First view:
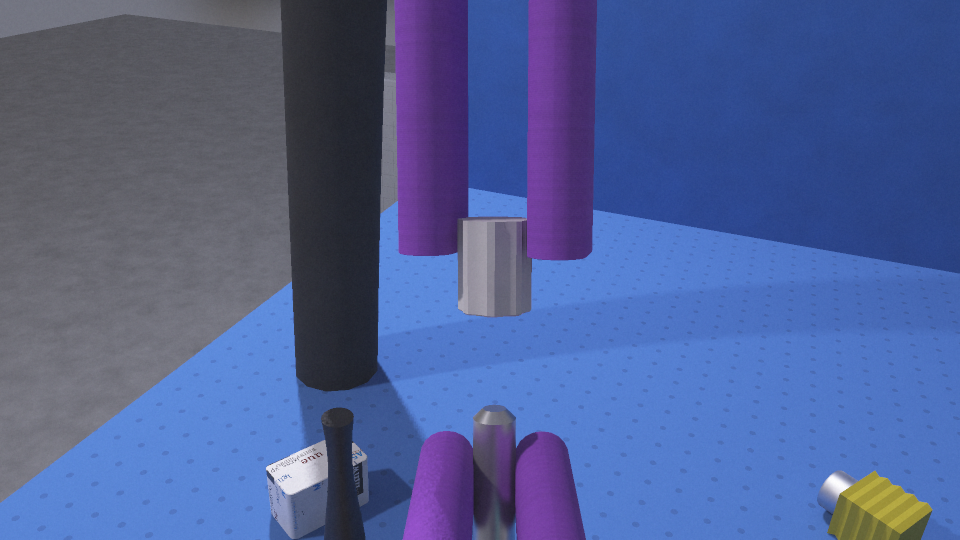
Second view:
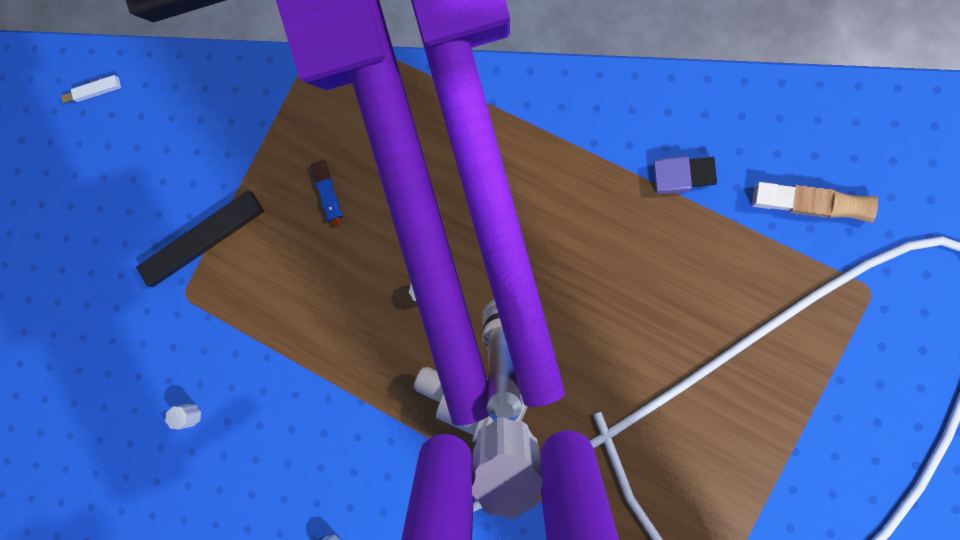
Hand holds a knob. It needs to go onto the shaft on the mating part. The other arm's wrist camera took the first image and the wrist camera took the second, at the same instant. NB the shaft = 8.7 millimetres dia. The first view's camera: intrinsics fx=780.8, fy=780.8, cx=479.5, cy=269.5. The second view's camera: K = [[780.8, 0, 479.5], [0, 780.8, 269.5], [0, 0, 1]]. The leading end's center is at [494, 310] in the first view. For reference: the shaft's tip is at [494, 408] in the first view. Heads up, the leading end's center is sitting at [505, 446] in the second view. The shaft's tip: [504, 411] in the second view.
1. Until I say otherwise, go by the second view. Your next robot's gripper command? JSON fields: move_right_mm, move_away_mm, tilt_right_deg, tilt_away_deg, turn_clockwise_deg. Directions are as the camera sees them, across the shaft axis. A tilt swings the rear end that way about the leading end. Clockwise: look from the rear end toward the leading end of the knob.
{"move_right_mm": 0.0, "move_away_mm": 0.0, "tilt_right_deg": 0, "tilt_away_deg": 0, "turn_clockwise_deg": 0}
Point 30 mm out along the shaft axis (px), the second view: [506, 467]
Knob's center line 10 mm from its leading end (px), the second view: [506, 467]
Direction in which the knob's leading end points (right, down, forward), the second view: [0.02, -0.22, 0.97]
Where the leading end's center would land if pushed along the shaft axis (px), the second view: [504, 411]
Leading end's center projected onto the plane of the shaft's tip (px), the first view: [494, 408]
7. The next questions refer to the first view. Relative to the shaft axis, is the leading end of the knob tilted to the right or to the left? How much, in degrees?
0°
